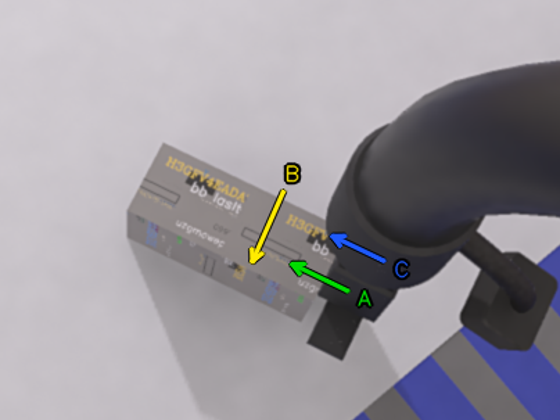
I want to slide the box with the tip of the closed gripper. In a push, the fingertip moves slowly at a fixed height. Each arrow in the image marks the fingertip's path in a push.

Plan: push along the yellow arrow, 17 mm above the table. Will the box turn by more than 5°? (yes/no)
yes
